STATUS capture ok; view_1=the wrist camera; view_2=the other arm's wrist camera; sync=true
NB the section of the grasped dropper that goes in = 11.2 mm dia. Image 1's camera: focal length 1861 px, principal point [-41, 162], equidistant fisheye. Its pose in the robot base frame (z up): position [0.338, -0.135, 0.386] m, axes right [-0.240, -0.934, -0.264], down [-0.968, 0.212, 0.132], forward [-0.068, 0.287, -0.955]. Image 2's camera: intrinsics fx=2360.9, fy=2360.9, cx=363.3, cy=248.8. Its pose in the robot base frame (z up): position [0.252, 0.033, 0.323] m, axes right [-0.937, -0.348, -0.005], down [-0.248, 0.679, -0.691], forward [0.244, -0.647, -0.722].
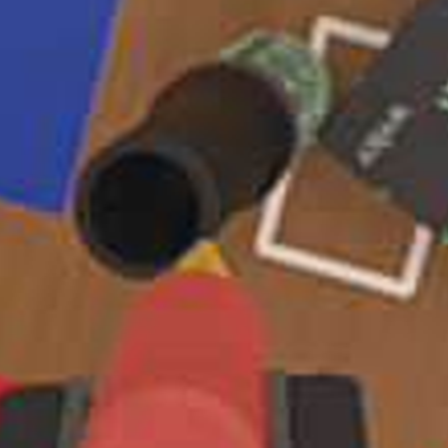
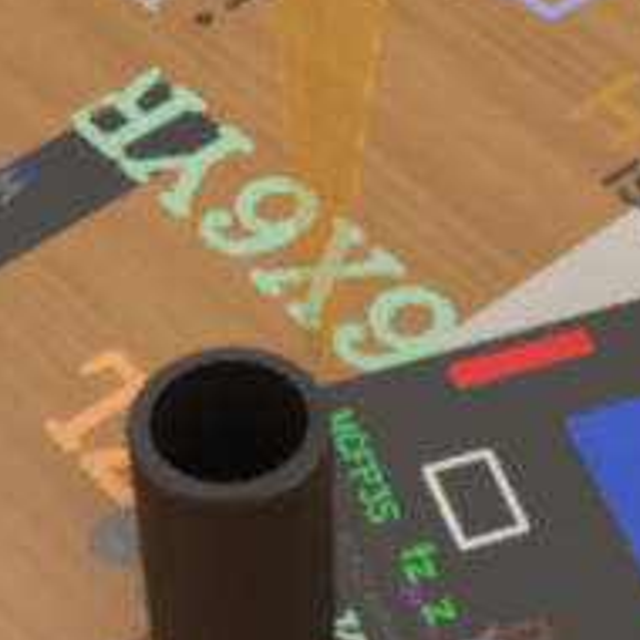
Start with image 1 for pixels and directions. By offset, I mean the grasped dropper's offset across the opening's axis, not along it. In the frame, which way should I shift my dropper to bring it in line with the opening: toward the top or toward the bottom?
top
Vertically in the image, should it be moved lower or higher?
Higher
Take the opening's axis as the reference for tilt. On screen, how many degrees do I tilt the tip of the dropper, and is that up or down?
2°, up
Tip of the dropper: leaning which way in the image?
Left
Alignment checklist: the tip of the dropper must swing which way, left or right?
right
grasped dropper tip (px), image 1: [205, 249]
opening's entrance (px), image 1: [144, 208]
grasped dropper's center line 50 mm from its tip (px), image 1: [193, 326]
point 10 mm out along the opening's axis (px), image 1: [130, 221]
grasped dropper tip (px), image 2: [319, 358]
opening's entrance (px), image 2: [228, 420]
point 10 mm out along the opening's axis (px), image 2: [223, 346]
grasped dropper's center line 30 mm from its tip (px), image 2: [326, 87]
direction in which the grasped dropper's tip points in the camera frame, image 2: [-0.03, 0.77, 0.64]
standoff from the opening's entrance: 3.4 mm
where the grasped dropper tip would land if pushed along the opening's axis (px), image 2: [320, 383]
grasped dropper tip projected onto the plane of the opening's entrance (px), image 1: [209, 244]
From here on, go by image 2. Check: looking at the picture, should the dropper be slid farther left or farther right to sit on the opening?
Farther left
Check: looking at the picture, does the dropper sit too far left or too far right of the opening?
Too far right
